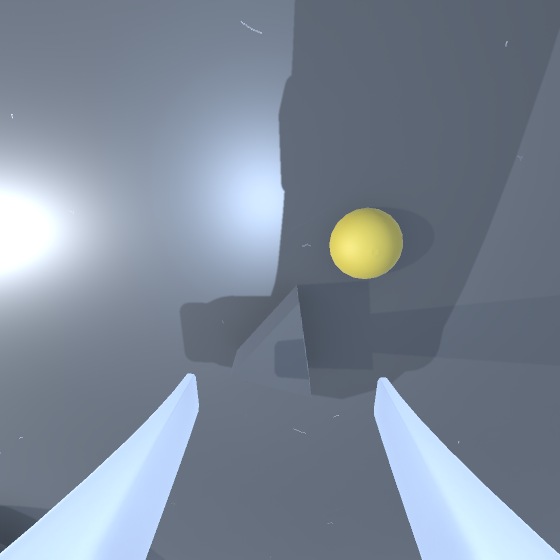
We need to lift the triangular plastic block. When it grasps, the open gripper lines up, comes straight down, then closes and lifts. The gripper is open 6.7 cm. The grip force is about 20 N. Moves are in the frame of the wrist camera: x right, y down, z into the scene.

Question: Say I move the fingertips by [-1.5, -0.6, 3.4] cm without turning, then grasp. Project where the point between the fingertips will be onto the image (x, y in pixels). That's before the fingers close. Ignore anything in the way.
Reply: [254, 354]

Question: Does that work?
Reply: Yes.

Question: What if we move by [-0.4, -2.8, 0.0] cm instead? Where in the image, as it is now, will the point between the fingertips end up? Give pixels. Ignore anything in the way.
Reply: [276, 319]

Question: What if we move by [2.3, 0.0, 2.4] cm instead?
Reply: [335, 372]
